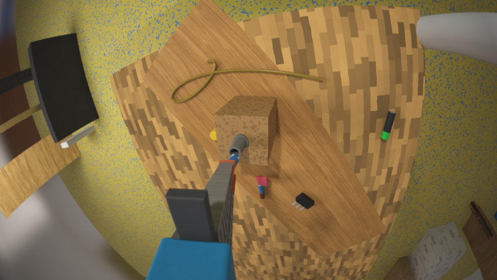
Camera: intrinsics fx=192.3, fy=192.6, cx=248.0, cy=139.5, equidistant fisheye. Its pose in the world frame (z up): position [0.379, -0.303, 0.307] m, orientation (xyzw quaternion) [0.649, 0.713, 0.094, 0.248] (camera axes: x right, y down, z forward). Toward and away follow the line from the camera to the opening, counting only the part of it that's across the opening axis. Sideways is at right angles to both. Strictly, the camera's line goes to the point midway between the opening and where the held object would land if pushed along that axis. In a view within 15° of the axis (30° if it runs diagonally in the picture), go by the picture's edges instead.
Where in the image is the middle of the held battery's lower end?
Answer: (235, 157)
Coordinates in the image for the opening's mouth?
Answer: (234, 152)
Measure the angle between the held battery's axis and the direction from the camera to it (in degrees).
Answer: 31 degrees
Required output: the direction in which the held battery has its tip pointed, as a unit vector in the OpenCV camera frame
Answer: [0.19, -0.38, 0.91]
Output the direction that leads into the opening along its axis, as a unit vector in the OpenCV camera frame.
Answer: [0.23, -0.46, 0.86]
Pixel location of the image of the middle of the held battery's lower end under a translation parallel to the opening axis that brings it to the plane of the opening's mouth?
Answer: (237, 153)
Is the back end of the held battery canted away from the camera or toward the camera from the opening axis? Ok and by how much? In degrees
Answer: Hard to tell from this view: probably between 41 degrees toward and 3 degrees away. A closer look or another angle would help.
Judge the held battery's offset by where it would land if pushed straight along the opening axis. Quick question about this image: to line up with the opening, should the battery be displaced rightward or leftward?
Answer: It should be displaced leftward.
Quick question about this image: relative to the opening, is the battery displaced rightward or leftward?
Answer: It's displaced rightward.
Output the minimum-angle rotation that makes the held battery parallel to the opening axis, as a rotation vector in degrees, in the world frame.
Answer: [2, 5, 0]
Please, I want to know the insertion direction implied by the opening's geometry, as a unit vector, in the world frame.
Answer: [0.00, 0.00, -1.00]
